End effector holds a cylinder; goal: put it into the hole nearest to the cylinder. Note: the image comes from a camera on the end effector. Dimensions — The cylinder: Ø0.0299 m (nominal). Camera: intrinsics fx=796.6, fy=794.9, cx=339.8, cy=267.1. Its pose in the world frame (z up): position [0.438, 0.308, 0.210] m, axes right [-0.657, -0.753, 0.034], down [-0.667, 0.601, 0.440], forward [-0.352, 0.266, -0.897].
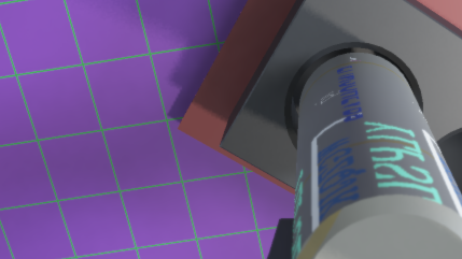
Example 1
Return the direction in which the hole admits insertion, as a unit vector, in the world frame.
[0.00, 0.00, -1.00]
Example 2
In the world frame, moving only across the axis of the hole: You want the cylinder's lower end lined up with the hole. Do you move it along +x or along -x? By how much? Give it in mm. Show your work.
Move right ≈ -0.8 mm, along [-0.50, -0.87, 0.00]
Move to the far side ≈ 2.7 mm, along [-0.87, 0.50, 0.00]
x: -0.8 × -0.5 + 2.7 × -0.87 = -1.9 mm
Answer: -x, 1.9 mm
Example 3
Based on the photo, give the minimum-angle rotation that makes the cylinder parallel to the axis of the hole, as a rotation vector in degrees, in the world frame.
[0, 0, 0]
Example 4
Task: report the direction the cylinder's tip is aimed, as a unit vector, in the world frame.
[0.00, 0.00, -1.00]
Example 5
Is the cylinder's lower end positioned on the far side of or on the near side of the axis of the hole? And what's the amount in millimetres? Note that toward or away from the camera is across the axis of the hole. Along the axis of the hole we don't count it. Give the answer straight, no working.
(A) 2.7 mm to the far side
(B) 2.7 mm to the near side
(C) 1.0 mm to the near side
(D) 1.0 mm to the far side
B
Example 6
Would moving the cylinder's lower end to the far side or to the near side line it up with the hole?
far side
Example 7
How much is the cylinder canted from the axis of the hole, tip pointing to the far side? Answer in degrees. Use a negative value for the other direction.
0
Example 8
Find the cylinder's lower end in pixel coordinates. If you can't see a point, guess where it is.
x=356, y=108
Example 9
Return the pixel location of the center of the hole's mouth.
x=353, y=112
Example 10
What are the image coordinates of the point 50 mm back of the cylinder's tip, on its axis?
x=368, y=172
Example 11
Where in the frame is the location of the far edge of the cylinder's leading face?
x=365, y=155
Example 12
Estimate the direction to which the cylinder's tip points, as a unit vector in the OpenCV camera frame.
[-0.03, -0.44, 0.90]
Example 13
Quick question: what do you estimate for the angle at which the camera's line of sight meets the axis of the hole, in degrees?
15°
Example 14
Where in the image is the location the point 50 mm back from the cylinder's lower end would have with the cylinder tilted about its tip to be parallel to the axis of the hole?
x=368, y=172
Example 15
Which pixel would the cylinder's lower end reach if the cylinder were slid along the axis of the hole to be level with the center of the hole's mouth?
x=355, y=102
